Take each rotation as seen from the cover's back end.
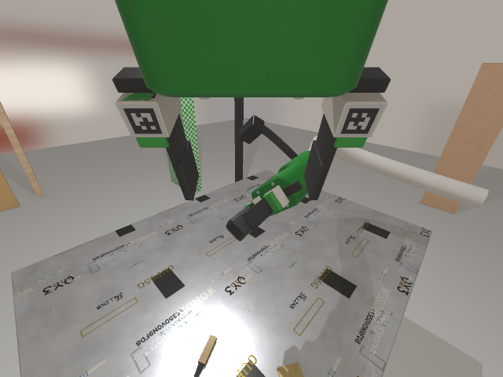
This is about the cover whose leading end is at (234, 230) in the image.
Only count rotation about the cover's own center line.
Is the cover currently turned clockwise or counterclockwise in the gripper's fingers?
Clockwise

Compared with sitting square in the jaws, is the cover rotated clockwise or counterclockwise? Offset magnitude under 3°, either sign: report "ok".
Clockwise
